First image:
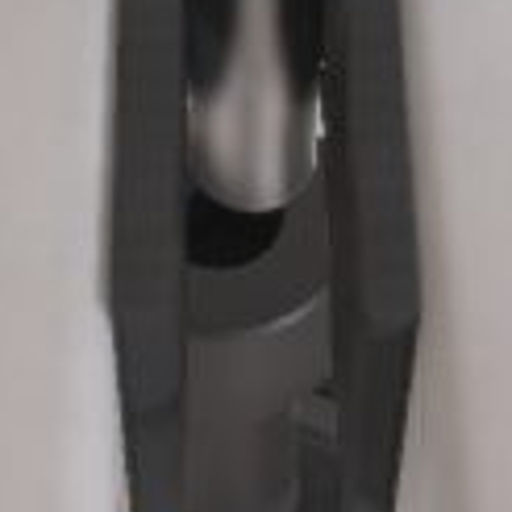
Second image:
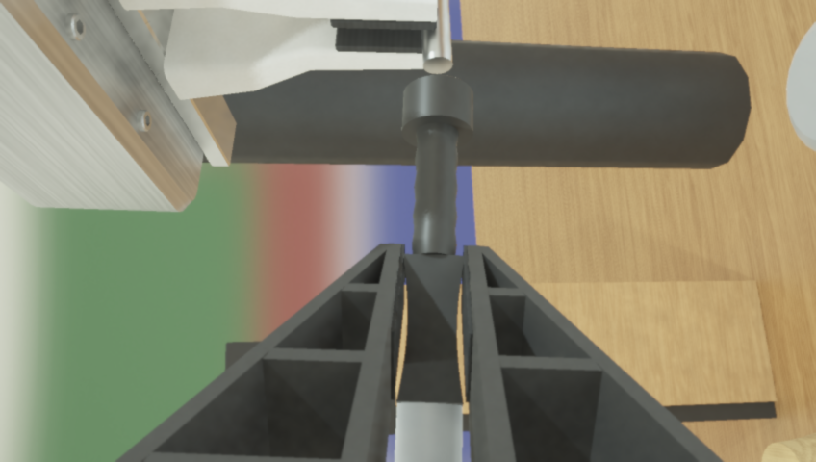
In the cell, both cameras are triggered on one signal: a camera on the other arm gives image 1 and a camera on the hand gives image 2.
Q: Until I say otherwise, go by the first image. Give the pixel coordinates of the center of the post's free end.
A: (253, 155)
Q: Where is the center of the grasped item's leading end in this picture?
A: (219, 212)
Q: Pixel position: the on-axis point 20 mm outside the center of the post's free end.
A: (251, 328)
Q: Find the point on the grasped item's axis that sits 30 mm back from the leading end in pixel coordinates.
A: (231, 466)
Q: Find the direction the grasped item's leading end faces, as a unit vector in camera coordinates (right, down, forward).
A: [-0.01, -0.63, -0.78]
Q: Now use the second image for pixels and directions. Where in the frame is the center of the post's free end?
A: (437, 65)
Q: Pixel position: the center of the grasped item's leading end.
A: (438, 94)
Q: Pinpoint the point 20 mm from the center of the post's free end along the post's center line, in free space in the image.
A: (442, 152)
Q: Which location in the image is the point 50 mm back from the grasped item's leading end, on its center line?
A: (431, 333)
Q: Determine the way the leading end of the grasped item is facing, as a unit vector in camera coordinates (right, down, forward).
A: [0.04, -0.93, 0.37]
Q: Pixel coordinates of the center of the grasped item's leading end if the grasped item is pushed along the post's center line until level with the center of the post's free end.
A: (437, 70)
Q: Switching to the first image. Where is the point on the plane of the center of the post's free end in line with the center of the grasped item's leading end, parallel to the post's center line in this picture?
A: (218, 157)
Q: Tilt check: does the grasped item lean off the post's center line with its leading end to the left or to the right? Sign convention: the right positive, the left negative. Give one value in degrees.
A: -1
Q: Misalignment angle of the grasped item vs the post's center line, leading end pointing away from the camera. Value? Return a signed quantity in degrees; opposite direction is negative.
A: 4
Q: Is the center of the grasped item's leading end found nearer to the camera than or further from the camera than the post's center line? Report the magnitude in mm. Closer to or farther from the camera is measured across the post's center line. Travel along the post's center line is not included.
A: 0 mm
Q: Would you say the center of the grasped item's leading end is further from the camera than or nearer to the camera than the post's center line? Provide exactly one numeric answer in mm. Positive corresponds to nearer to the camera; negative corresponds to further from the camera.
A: 0
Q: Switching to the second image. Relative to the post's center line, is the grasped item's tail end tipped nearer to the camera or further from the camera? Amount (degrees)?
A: nearer, 1 degree
